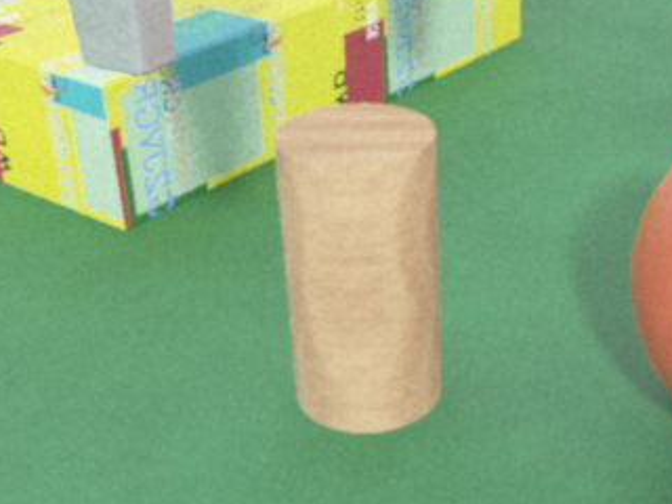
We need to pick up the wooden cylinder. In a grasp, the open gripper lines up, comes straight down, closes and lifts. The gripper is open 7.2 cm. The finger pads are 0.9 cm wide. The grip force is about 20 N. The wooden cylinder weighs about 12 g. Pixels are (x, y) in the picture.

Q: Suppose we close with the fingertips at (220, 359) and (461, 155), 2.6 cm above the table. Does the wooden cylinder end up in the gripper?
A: Yes.
